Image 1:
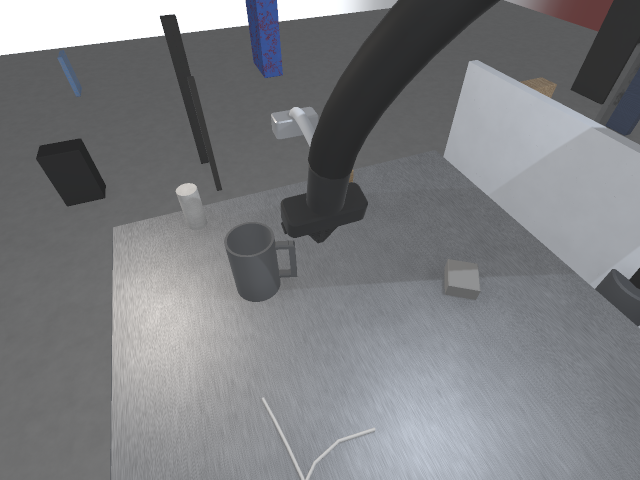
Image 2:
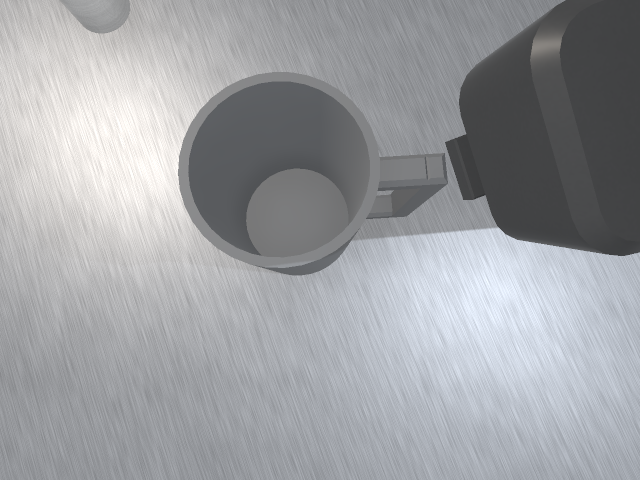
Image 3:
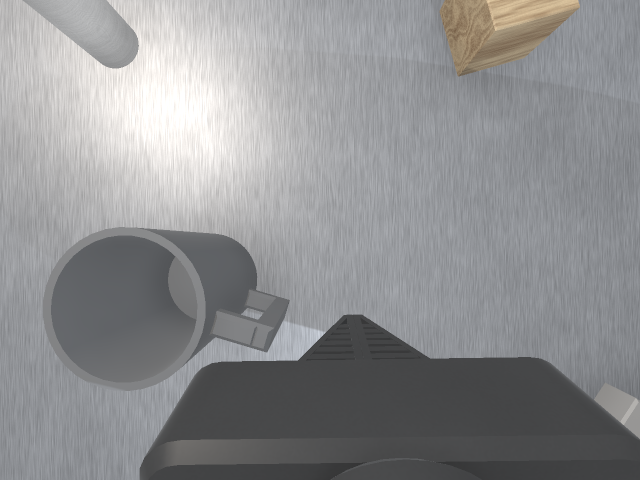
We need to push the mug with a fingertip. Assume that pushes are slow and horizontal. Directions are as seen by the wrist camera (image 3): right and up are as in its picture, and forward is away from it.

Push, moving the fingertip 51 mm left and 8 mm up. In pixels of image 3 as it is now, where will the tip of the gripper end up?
(251, 307)

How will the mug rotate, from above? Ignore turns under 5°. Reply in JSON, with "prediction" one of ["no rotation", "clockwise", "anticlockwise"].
{"prediction": "no rotation"}

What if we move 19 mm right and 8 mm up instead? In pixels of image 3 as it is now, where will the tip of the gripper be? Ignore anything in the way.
(389, 308)

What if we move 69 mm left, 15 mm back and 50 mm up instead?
(203, 223)

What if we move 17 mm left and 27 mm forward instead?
(318, 310)

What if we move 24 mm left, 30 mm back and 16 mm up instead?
(300, 304)
